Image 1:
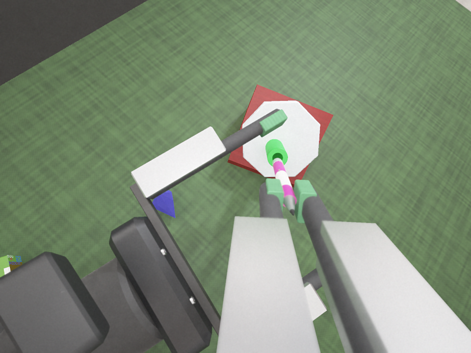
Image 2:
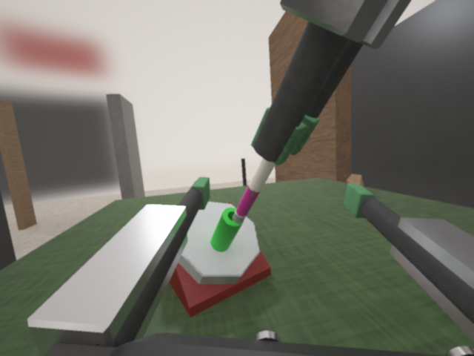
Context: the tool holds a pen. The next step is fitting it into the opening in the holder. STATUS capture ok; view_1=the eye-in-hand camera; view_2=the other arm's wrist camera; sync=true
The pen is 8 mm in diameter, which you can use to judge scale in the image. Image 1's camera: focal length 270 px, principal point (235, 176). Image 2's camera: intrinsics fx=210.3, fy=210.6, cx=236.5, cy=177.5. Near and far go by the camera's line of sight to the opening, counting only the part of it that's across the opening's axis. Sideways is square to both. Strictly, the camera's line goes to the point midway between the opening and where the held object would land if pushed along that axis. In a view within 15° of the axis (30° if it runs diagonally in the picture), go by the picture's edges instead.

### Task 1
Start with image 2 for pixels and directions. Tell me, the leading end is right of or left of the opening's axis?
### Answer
right
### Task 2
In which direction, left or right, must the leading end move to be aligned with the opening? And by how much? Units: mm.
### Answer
4 mm left
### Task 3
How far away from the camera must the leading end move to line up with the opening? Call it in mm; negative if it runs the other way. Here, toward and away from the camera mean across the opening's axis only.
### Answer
1
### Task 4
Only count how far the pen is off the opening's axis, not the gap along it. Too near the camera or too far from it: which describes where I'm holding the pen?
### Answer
Too near the camera.
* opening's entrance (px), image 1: (277, 157)
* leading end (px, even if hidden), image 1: (277, 162)
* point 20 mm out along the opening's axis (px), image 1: (280, 165)
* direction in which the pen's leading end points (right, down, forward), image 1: [0.06, -0.33, 0.94]
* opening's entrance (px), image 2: (233, 216)
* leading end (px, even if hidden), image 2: (237, 219)
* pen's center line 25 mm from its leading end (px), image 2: (250, 196)
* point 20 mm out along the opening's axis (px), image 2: (242, 197)
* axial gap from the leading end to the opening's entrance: 0 mm
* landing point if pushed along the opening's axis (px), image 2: (237, 219)
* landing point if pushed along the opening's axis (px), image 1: (277, 162)
